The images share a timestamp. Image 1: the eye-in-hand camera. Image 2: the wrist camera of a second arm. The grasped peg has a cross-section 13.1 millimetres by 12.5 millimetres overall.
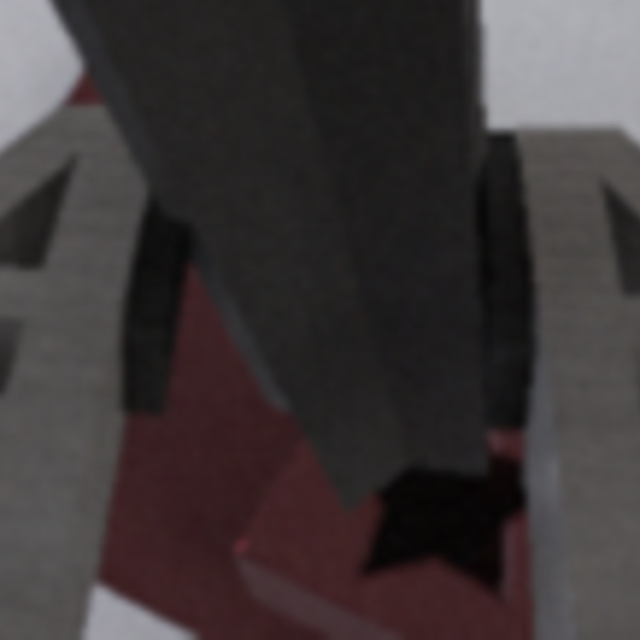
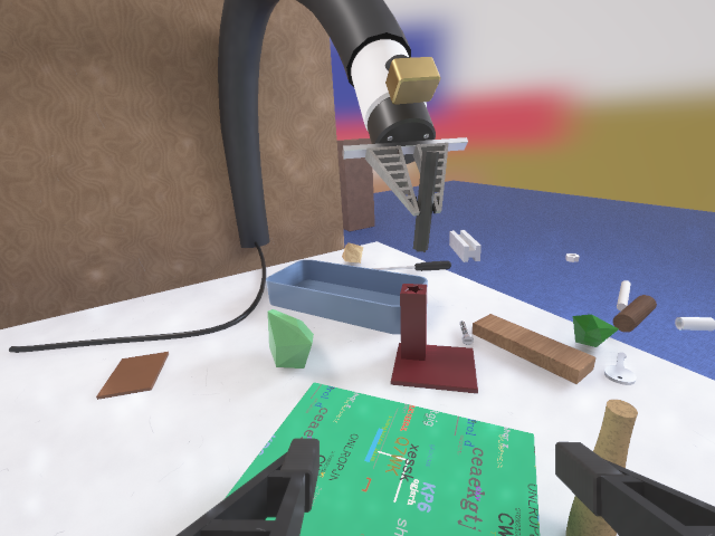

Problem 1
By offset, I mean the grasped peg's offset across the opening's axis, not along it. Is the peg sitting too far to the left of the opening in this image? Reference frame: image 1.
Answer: Yes

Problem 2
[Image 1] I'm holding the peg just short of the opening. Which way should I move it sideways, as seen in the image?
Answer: Right.

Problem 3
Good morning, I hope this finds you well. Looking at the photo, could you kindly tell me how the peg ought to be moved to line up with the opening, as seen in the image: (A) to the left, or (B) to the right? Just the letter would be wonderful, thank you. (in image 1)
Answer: B

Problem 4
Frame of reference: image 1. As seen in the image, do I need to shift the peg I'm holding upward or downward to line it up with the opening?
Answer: downward

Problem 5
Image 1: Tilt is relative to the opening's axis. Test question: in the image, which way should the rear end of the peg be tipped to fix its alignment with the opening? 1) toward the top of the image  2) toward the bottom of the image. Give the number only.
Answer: 2

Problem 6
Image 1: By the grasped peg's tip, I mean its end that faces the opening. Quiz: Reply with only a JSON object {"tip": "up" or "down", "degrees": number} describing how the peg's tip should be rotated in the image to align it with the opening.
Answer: {"tip": "up", "degrees": 2}

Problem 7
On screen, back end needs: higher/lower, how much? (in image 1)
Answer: Lower, 2°

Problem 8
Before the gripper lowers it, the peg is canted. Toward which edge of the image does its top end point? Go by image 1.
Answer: Left

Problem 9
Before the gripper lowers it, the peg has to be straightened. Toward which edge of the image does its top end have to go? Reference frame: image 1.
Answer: Right

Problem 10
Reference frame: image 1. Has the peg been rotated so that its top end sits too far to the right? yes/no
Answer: no

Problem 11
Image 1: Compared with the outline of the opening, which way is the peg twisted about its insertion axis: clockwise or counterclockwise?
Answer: It's twisted counterclockwise.
